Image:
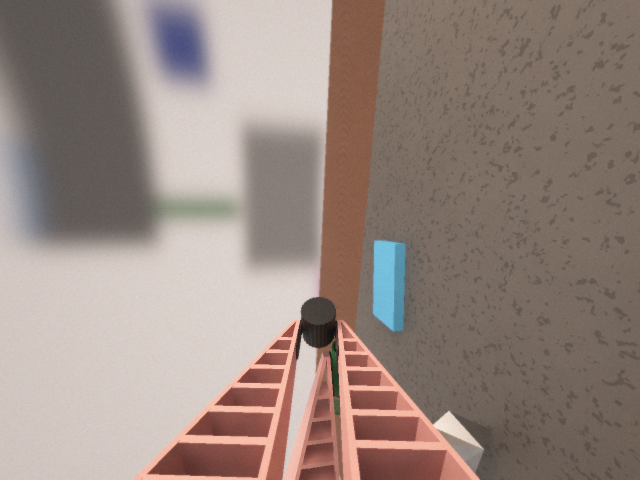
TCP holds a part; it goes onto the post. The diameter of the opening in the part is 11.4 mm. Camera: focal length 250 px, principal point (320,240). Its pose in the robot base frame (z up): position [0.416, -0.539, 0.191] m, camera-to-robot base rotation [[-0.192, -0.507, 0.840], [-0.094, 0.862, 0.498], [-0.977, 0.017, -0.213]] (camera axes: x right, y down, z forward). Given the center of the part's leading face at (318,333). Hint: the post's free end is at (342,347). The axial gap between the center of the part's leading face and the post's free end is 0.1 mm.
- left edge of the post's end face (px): (331,346)
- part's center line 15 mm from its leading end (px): (318,314)
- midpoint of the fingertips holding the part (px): (318,324)
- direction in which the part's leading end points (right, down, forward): [0.00, 0.82, 0.57]
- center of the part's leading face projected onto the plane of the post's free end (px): (318,333)
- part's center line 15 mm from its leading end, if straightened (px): (318,314)
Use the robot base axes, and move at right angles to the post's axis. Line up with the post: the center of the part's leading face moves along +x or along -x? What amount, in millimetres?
-x, 9.9 mm
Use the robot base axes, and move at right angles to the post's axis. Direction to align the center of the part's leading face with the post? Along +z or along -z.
-z
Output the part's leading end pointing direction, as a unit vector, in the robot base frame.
[0.06, 0.99, -0.11]
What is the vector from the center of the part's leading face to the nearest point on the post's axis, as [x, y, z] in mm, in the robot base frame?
[-9.9, -0.5, -10.2]
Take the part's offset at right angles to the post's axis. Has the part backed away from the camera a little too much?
Yes
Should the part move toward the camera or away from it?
toward
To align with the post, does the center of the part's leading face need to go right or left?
right
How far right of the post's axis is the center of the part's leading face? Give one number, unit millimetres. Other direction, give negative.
-12.4
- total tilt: 0 degrees
